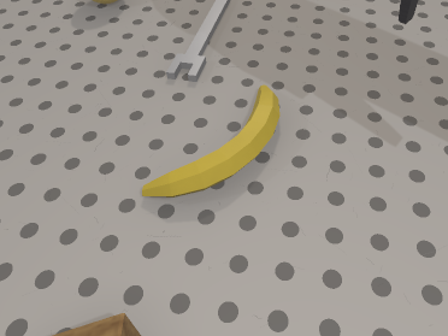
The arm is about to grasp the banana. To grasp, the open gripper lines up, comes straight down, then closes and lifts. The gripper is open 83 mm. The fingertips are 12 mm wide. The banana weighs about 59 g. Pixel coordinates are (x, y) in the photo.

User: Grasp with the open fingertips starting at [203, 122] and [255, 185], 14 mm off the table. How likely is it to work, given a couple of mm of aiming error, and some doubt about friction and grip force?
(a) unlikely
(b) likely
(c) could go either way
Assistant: c
